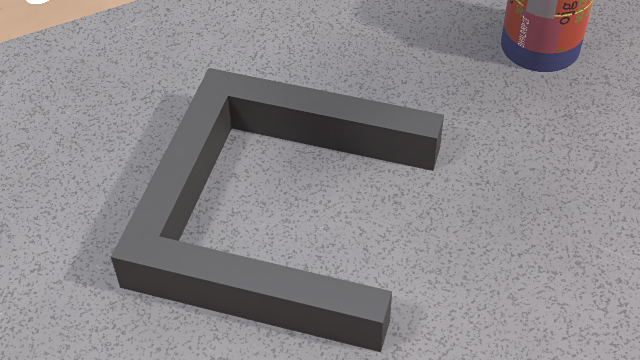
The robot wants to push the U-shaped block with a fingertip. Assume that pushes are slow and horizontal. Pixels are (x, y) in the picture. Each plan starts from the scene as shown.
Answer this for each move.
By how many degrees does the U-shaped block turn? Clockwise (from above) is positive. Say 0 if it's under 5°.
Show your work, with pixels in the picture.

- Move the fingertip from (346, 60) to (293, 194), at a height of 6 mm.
Center of mass: (258, 191)
Looking along the push, its line passes 16 mm left of the center of mass.
Pushing on the left turns it clockwise.
Answer: 6

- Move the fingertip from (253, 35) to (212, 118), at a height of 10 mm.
Center of mass: (258, 191)
Looking along the push, its line passes 42 mm right of the center of mass.
Pushing on the right turns it counterclockwise.
Answer: -12

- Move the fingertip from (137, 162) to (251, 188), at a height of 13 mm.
Center of mass: (258, 191)
Looking along the push, its line passes 2 mm left of the center of mass.
That leaves almost no lever to turn it.
Answer: 0

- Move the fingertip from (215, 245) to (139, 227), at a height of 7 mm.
Center of mass: (258, 191)
Looking along the push, its line passes 33 mm left of the center of mass.
Pushing on the left turns it clockwise.
Answer: 13

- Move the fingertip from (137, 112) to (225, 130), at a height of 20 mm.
Center of mass: (258, 191)
Looking along the push, its line passes 30 mm left of the center of mass.
Pushing on the left turns it clockwise.
Answer: 12

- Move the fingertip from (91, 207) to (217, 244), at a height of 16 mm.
Center of mass: (258, 191)
Looking along the push, its line passes 39 mm right of the center of mass.
Pushing on the right turns it counterclockwise.
Answer: -24
